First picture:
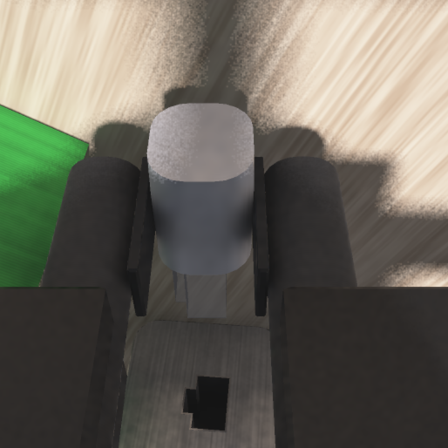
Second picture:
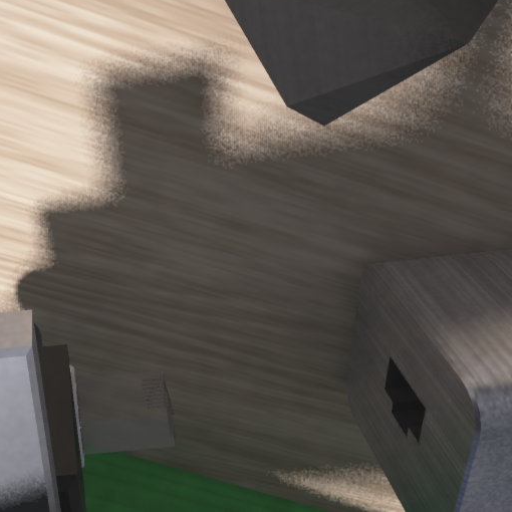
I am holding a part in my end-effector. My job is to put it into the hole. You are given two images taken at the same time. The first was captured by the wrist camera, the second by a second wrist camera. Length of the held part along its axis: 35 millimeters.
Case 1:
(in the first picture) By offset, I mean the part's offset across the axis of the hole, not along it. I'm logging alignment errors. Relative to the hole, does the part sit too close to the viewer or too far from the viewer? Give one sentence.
It sits too far from the viewer.
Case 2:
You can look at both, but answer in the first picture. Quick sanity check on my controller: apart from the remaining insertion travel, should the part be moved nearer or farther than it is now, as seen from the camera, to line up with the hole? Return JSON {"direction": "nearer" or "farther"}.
{"direction": "nearer"}
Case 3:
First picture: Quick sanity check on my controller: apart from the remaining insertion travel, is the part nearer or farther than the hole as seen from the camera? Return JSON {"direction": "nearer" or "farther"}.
{"direction": "farther"}
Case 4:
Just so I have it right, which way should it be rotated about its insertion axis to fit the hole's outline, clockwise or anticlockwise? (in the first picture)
Clockwise
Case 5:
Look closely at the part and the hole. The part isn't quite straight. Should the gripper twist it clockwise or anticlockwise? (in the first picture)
clockwise
